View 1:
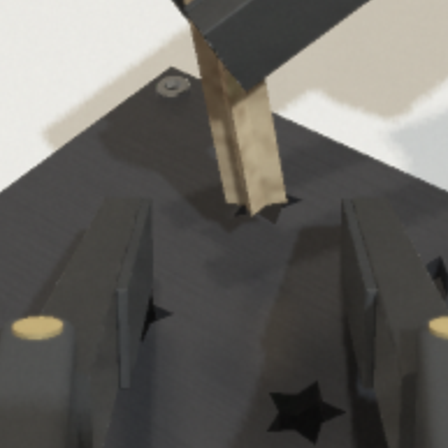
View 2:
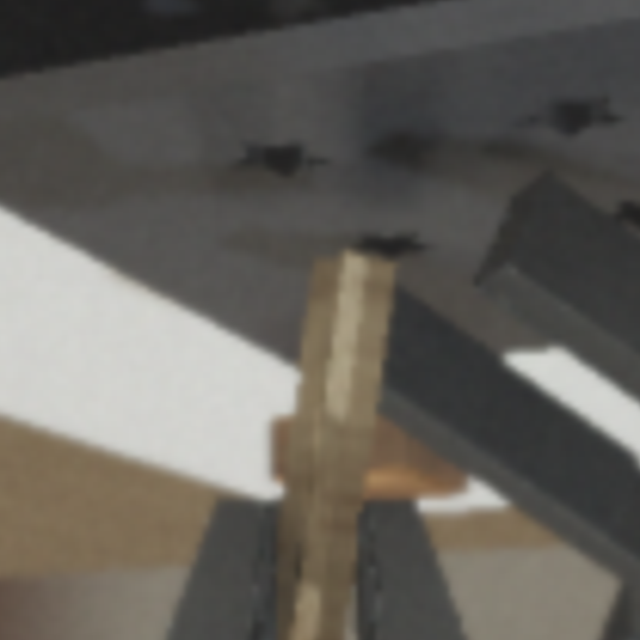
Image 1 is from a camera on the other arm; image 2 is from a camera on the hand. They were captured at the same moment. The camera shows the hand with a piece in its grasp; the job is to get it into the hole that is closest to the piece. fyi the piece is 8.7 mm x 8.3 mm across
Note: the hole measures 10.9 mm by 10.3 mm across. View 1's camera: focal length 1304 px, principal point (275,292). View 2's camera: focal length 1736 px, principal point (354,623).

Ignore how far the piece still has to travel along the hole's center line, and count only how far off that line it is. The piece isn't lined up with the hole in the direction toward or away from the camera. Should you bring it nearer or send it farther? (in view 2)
Nearer
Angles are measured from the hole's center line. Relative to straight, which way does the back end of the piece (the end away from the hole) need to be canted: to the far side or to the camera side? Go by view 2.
Camera side
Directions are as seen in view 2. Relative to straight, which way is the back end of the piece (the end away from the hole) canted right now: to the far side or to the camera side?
Far side
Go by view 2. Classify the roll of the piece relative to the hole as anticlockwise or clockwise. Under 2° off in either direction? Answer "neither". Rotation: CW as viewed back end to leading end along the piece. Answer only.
Clockwise
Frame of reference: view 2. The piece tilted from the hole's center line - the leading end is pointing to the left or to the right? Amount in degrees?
Right, 7°
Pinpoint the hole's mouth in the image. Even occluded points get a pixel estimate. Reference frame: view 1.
(265,200)
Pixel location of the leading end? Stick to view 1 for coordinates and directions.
(258,196)
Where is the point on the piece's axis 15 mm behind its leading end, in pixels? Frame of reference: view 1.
(241,107)
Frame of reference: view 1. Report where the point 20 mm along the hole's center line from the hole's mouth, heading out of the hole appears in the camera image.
(257,94)
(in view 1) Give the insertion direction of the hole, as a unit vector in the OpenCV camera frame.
[0.05, 0.70, 0.72]
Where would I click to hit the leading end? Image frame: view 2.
(358,264)
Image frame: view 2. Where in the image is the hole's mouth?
(279,158)
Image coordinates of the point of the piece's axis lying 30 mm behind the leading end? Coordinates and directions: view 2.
(319,553)
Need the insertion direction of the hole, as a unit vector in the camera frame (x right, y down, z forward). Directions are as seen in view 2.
[0.01, -0.99, 0.10]
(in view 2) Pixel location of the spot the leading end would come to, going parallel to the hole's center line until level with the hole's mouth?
(360,176)
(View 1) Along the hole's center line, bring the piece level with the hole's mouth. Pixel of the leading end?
(261,243)
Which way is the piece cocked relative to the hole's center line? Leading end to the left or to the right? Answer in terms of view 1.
Right
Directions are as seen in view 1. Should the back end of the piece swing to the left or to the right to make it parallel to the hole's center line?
Right
